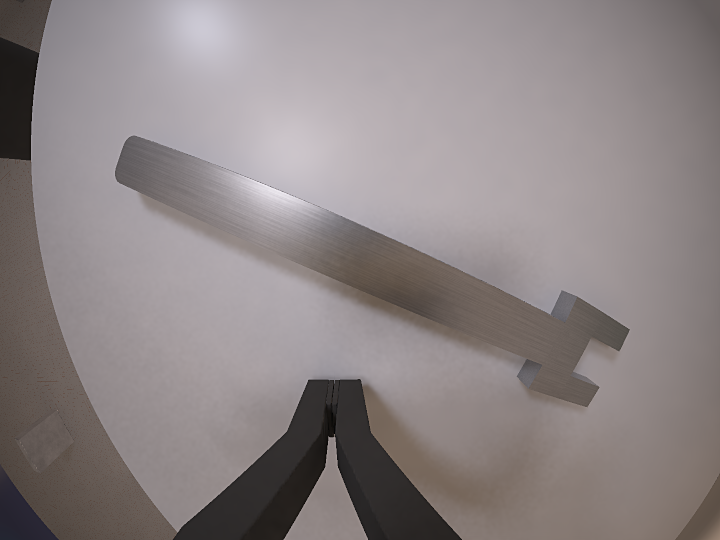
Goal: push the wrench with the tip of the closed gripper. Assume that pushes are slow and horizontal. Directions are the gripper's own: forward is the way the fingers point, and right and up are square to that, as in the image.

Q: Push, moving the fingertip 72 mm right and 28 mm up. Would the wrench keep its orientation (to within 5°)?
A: No.
